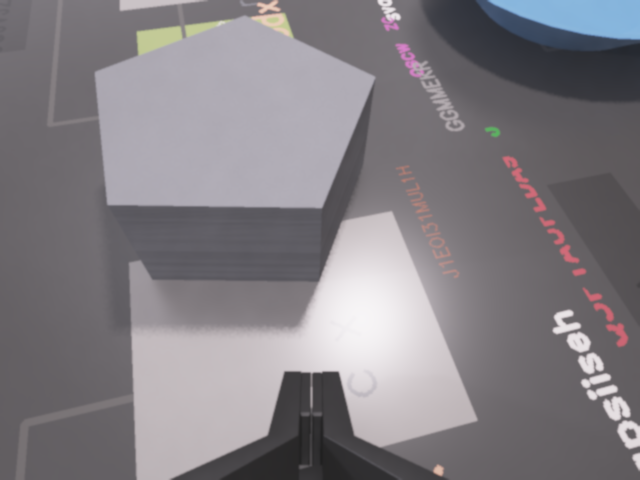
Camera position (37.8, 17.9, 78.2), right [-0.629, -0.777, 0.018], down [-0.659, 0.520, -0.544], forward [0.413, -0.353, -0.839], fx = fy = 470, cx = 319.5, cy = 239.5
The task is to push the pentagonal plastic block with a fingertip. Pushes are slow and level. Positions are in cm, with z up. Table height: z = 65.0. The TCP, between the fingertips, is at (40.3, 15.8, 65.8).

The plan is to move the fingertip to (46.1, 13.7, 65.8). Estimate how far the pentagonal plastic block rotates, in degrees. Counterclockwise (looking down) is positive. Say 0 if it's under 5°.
0
